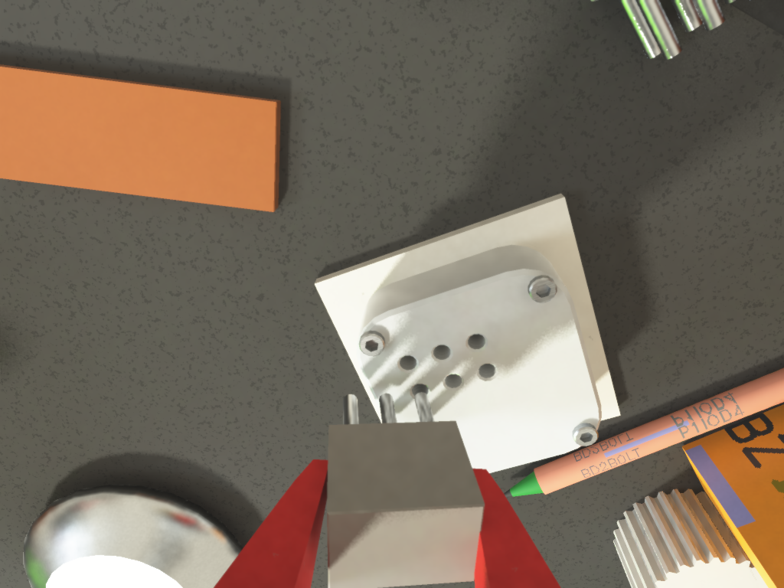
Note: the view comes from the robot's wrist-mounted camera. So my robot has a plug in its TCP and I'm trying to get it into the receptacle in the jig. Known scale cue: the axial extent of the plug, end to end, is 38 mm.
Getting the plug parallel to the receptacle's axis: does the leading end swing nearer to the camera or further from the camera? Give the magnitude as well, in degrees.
nearer, 2°
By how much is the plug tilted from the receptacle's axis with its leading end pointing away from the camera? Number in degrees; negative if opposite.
2
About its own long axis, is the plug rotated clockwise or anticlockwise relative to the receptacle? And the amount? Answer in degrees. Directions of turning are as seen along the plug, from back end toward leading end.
clockwise, 23°
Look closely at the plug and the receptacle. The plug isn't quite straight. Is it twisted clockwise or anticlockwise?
clockwise
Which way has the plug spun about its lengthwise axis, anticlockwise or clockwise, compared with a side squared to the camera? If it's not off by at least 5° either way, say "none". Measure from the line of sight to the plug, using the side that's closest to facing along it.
clockwise
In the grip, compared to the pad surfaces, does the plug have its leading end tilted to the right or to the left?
left
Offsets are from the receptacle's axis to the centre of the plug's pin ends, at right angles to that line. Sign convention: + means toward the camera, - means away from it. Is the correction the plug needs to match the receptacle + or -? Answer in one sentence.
The correction is +.
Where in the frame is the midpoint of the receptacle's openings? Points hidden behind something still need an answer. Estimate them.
(447, 368)
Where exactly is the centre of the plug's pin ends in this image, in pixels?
(385, 414)
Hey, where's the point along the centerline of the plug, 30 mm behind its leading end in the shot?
(399, 513)
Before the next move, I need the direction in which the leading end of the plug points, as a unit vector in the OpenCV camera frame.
[-0.11, -0.38, 0.92]
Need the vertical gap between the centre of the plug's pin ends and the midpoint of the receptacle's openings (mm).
3.0 mm
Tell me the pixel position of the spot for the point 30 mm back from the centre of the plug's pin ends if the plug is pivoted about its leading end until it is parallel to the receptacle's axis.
(376, 519)
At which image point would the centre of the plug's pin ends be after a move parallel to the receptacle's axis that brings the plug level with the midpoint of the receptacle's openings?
(386, 406)
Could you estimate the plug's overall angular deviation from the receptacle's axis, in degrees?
8°
